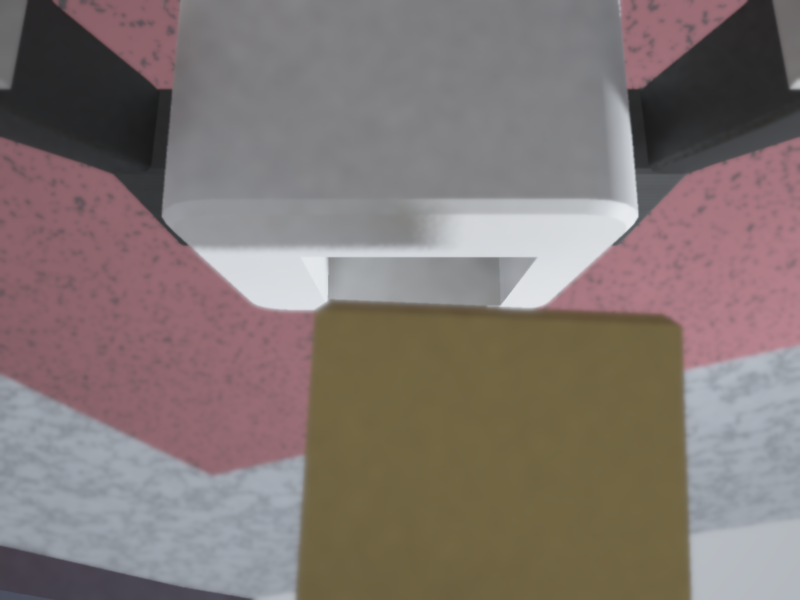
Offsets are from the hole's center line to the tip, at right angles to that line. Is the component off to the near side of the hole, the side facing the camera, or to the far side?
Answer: near
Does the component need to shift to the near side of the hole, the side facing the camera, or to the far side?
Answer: far
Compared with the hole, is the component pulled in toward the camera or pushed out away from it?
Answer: Pulled in
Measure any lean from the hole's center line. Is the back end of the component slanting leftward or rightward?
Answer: It slants leftward.
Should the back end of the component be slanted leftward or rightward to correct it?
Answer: It should be slanted rightward.
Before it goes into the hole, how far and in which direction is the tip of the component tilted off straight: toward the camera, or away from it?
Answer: 2° toward the camera
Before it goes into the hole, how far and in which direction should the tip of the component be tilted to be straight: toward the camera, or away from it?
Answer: 2° away from the camera
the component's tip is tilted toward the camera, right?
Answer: yes
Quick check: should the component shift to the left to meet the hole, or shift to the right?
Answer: It should shift to the left.
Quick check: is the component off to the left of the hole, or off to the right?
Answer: It's off to the right.
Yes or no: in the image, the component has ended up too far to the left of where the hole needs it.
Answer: No
